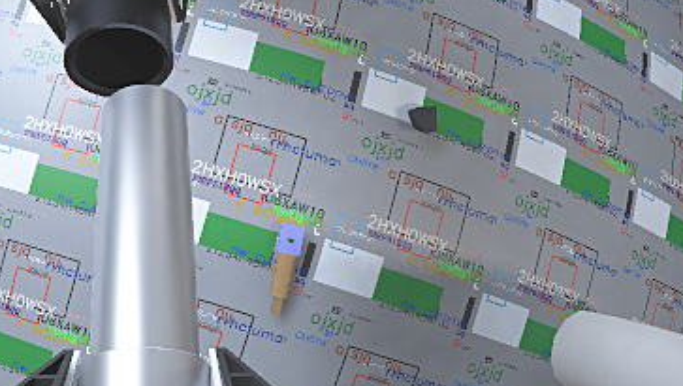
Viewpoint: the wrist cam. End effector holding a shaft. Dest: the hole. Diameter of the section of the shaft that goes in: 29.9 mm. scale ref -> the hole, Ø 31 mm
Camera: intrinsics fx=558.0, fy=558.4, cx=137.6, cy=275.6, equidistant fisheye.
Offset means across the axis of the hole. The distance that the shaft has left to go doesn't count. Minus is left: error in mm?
9 mm
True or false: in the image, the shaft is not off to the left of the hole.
True
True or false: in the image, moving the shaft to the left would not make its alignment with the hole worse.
True
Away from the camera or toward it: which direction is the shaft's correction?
Toward the camera.
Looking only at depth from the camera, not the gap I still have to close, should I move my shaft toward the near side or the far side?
Toward the near side.
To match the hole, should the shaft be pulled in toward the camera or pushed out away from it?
Pulled in
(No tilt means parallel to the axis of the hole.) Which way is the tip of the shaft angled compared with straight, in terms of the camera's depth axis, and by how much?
Away from the camera, 6°
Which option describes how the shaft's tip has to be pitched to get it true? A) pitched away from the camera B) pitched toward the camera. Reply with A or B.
B
